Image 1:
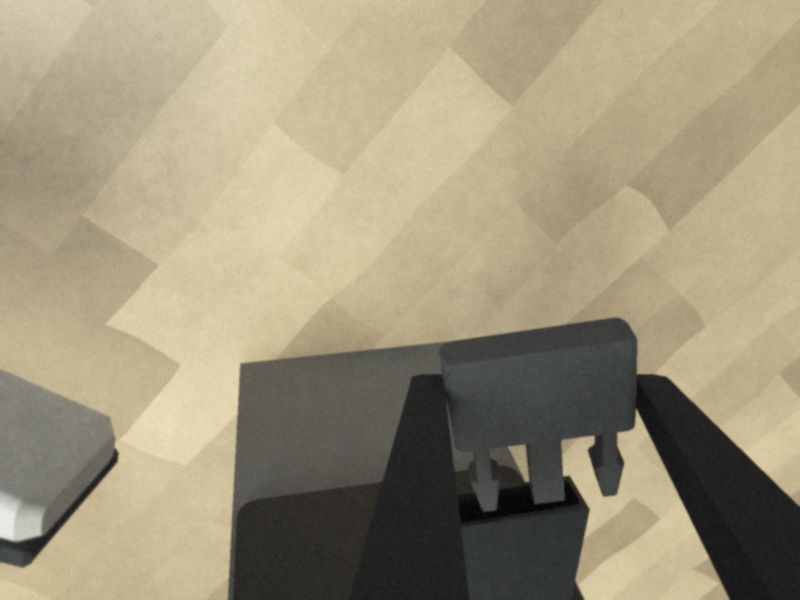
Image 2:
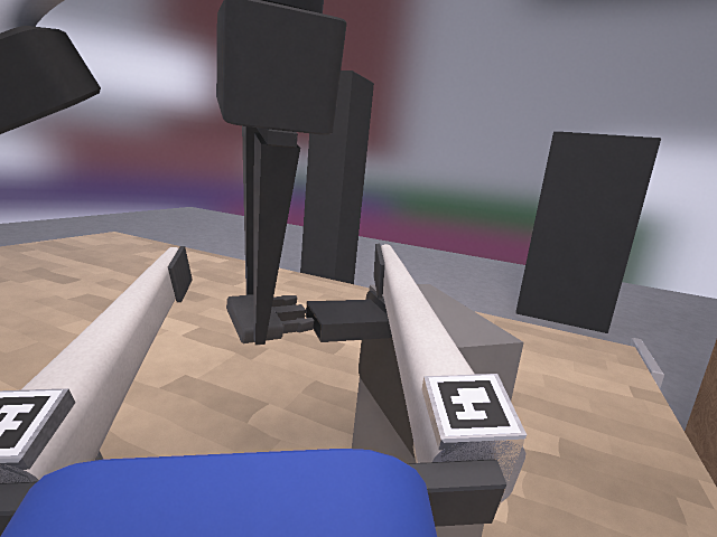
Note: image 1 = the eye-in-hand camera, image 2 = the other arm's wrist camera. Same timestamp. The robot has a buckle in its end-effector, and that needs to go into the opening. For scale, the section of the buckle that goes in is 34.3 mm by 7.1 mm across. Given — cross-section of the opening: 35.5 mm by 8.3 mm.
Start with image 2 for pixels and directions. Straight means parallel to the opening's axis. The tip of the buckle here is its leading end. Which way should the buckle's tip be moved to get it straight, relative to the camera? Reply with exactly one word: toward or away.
toward
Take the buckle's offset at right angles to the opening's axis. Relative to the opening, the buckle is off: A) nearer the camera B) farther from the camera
B
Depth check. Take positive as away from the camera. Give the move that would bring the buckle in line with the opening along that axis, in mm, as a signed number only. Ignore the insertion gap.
-7.6
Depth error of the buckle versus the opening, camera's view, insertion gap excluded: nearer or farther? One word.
farther
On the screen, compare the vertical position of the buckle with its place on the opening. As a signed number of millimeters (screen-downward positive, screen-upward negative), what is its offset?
-5.7 mm
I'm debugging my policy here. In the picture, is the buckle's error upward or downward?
Upward
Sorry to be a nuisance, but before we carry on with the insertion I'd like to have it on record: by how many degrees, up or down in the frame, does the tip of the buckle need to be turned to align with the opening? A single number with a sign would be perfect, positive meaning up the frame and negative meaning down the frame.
-3.7°
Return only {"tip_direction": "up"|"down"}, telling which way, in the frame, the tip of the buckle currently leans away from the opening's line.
{"tip_direction": "up"}
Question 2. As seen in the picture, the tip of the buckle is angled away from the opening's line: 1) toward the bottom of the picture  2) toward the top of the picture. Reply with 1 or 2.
2
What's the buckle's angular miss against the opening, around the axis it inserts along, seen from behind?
11.0 degrees clockwise
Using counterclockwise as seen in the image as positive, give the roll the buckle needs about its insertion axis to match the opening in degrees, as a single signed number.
11.0
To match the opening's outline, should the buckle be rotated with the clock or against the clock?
against
